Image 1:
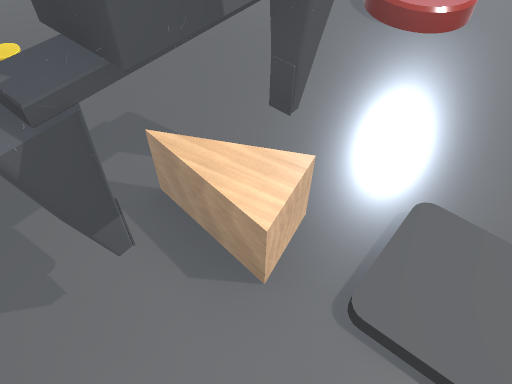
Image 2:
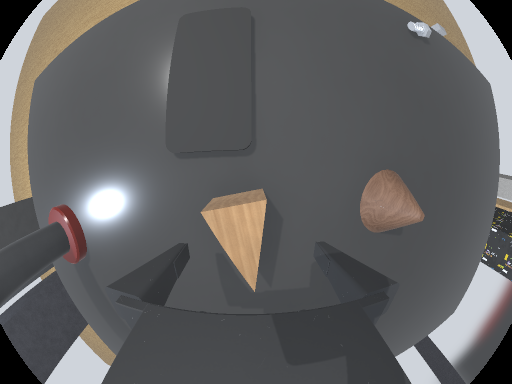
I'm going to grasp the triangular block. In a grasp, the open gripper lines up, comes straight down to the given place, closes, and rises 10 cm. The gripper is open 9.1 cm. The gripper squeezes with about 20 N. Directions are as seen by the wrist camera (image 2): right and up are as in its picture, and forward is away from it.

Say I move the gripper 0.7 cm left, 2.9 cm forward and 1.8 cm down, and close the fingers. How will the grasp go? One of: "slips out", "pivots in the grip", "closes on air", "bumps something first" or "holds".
holds

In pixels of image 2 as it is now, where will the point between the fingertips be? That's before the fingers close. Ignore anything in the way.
(244, 260)

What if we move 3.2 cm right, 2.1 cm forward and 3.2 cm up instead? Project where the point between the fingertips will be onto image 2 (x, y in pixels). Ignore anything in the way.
(291, 204)

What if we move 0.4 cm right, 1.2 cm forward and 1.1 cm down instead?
(256, 260)

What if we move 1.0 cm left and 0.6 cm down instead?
(237, 259)
